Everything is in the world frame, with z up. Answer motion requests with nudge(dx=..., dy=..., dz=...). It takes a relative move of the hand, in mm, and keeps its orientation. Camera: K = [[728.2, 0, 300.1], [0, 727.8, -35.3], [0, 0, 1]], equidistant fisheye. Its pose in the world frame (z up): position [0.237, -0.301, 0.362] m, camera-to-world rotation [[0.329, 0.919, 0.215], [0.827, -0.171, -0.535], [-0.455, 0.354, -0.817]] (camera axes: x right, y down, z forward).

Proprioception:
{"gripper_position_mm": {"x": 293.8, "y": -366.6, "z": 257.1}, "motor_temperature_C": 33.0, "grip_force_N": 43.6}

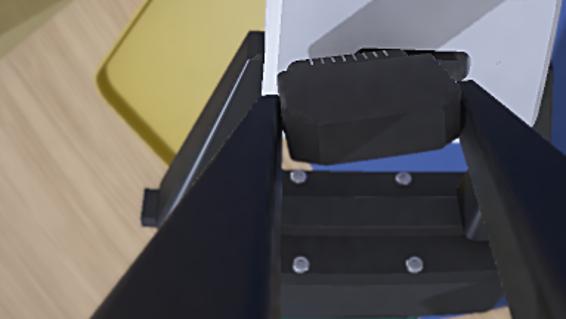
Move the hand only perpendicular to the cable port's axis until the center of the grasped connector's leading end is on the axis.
nudge(dx=4.7, dy=11.1, dz=-7.1)
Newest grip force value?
43.6 N
